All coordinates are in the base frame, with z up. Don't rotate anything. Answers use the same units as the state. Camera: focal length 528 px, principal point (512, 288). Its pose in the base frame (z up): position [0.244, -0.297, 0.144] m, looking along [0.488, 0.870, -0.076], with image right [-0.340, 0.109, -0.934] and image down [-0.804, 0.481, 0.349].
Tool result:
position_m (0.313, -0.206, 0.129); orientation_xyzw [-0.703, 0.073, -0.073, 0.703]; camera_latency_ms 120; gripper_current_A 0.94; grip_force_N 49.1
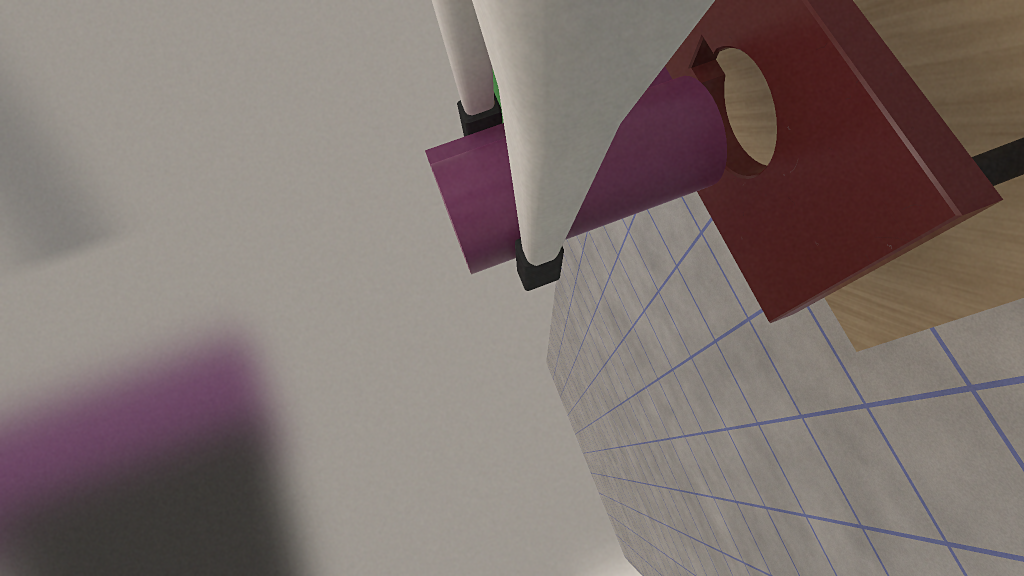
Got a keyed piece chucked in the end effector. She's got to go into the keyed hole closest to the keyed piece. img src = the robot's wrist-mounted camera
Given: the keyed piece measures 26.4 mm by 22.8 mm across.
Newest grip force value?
49.1 N
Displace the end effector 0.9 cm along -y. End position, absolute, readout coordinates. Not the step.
(0.313, -0.215, 0.129)
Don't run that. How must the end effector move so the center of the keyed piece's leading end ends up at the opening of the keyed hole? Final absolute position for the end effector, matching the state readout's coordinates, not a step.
(0.313, -0.207, 0.121)
